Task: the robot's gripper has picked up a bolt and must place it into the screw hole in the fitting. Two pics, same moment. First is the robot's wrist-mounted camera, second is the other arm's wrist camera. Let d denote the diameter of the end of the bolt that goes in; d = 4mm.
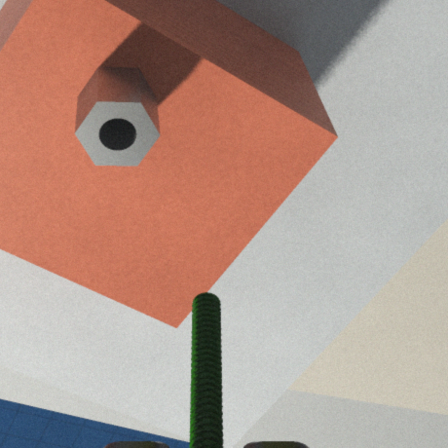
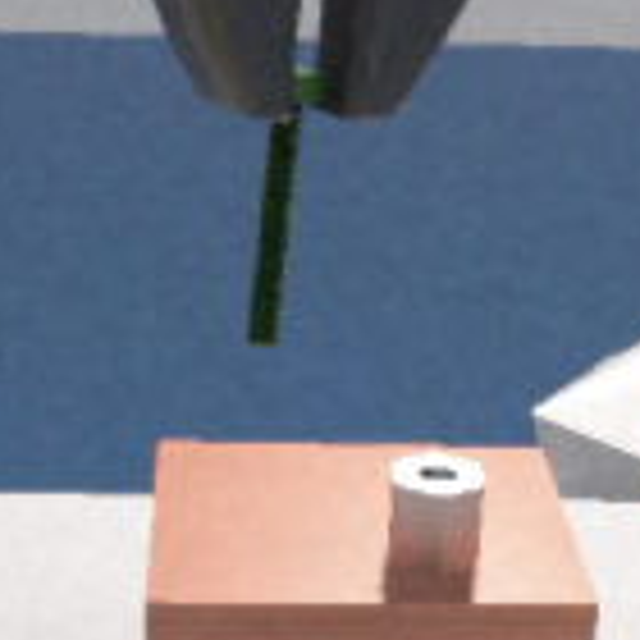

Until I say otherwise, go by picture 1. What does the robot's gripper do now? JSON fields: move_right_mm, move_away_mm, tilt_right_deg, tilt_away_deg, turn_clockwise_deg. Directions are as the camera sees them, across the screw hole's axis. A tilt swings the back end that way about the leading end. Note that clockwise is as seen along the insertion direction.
{"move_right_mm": -10.3, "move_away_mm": -20.8, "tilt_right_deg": 6, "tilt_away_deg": 0, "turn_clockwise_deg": 0}
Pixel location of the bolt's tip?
(206, 302)
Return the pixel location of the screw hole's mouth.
(117, 134)
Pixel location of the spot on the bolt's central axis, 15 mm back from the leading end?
(206, 387)
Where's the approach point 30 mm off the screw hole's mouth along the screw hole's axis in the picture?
(118, 278)
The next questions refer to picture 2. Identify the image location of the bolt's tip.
(261, 342)
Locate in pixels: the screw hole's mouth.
(438, 473)
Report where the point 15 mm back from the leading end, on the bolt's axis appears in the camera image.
(275, 218)
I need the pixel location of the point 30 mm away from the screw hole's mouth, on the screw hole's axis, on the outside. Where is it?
(454, 228)
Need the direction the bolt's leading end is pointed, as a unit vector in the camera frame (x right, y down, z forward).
[-0.16, 0.93, 0.32]
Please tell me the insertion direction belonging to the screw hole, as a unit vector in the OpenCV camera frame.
[-0.09, 0.92, 0.38]
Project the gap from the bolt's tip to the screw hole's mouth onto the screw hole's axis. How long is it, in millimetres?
12.1 mm
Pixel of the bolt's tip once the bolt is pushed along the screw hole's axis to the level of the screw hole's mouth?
(258, 436)
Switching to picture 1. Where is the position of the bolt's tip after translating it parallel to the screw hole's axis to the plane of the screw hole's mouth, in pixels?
(198, 246)
